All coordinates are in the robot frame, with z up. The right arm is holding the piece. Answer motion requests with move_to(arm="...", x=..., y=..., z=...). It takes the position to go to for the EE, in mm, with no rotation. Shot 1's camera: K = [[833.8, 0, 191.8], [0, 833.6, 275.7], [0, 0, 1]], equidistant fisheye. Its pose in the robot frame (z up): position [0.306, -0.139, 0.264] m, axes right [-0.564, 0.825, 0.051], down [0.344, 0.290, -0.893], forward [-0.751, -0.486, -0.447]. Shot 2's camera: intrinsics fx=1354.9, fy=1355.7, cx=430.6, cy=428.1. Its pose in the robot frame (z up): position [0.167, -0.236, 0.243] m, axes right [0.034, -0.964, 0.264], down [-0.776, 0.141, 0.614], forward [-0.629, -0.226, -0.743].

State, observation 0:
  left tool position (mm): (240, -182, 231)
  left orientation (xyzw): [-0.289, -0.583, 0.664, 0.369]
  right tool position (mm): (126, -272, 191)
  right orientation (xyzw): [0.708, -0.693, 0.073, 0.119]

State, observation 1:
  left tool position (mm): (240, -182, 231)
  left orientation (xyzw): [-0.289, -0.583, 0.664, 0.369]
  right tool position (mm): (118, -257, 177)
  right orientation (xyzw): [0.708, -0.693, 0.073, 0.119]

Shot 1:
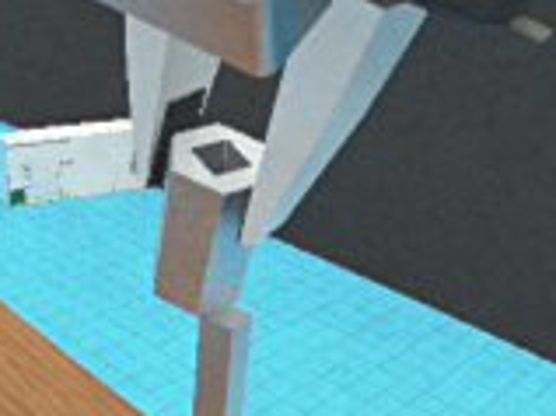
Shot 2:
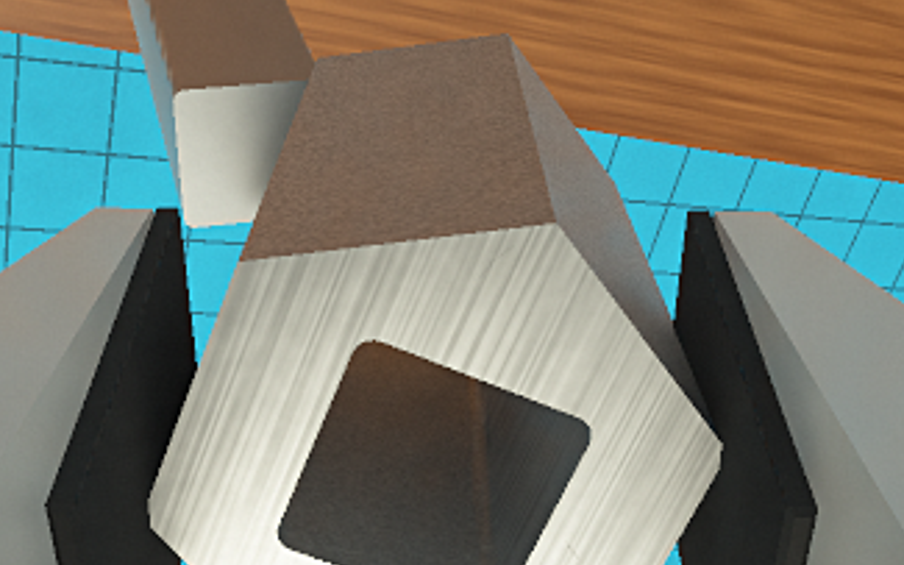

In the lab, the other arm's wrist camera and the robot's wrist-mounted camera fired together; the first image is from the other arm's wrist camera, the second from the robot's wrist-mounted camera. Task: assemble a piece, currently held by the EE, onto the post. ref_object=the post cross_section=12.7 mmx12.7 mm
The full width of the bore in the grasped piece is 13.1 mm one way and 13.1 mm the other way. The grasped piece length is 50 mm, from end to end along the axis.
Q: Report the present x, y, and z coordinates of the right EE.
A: (118, -257, 177)
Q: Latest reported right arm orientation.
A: [0.708, -0.693, 0.073, 0.119]
